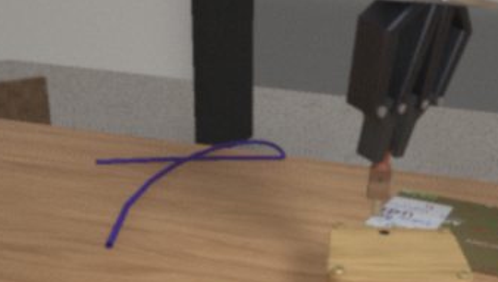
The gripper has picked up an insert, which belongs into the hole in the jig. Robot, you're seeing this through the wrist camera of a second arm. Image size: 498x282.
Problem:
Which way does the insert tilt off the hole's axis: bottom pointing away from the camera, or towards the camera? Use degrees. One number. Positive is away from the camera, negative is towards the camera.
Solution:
2
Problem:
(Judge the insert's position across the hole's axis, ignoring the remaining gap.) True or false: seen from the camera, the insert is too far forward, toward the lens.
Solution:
True
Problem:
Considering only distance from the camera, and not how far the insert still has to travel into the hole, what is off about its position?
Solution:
It is too close to the camera
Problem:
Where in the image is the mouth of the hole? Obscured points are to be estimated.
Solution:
(384, 232)
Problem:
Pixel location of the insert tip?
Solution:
(375, 215)
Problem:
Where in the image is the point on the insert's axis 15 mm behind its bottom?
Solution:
(378, 188)
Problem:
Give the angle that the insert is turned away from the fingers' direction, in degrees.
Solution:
13
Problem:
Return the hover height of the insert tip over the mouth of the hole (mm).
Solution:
11
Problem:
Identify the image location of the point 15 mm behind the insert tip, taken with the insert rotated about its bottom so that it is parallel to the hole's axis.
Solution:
(378, 188)
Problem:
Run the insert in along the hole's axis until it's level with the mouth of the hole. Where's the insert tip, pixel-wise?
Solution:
(374, 234)
